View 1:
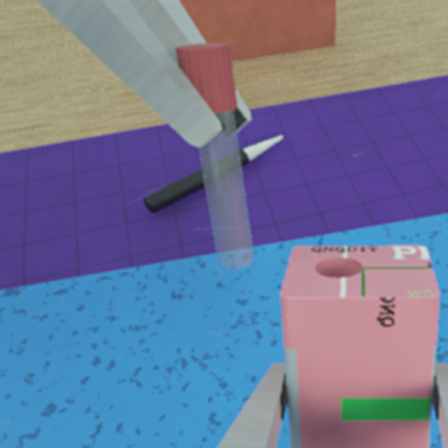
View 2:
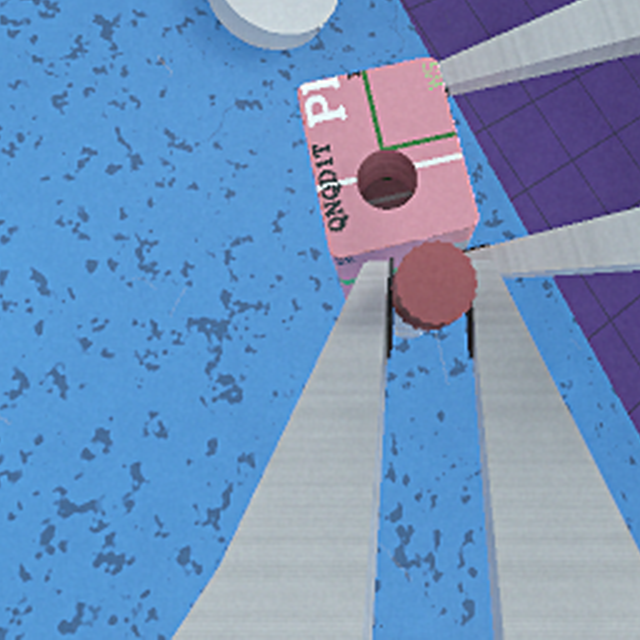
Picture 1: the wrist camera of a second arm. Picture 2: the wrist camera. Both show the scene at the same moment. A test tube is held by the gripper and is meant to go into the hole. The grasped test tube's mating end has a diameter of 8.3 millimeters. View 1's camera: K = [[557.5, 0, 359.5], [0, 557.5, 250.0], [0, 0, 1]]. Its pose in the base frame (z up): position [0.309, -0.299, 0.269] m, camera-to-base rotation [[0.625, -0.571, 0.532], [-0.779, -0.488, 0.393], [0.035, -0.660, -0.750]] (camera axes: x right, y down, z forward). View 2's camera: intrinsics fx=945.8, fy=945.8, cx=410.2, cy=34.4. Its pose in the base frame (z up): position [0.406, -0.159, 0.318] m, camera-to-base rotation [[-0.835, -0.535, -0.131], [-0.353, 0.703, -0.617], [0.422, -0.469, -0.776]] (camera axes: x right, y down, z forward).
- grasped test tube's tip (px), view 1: (236, 261)
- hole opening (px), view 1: (339, 267)
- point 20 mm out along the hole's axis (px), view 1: (337, 185)
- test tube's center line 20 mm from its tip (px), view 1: (224, 181)
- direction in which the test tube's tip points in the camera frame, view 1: [0.04, 0.89, 0.45]
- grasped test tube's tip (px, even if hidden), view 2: (407, 314)
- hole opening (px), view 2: (387, 179)
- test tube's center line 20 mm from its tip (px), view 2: (417, 303)
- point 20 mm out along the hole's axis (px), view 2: (387, 149)
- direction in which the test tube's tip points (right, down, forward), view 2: [-0.08, 0.36, 0.93]
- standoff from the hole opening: 0.1 cm
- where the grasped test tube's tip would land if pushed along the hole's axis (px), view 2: (407, 314)
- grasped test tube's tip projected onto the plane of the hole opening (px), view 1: (236, 263)
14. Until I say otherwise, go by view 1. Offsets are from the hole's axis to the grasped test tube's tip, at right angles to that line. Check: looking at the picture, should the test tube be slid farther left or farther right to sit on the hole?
Farther right
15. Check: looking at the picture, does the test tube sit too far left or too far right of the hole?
Too far left
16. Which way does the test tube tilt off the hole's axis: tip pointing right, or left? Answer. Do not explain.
right
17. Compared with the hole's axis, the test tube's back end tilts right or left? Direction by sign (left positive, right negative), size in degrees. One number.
3
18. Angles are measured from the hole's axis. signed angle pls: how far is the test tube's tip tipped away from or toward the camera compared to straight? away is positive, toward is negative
+2°
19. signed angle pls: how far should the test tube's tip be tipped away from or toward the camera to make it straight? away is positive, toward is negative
-2°
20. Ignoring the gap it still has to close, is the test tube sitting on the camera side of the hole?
No
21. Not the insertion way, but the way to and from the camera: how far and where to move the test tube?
5 mm closer to the camera
